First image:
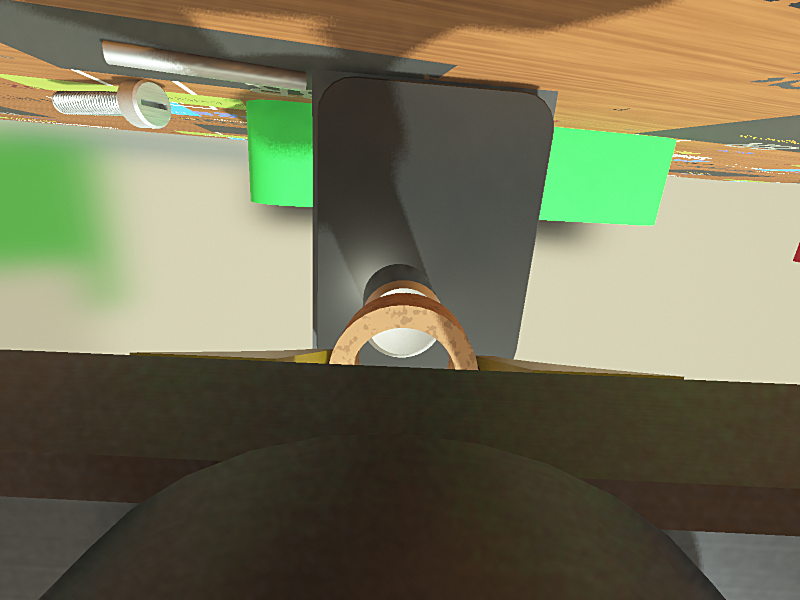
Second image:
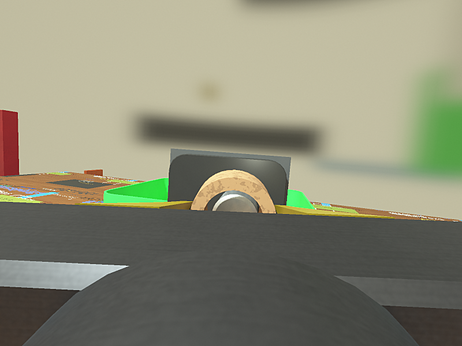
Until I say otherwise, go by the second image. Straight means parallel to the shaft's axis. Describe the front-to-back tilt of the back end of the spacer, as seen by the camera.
Leaning away from the camera
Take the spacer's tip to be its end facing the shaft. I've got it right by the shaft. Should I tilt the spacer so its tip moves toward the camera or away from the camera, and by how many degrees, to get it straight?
Tip away from the camera, 4°
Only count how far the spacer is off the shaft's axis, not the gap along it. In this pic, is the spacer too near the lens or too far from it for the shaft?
Too near
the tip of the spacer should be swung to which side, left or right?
right
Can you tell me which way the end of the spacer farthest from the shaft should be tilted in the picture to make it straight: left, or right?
Left
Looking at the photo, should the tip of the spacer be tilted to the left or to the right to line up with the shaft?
To the right.
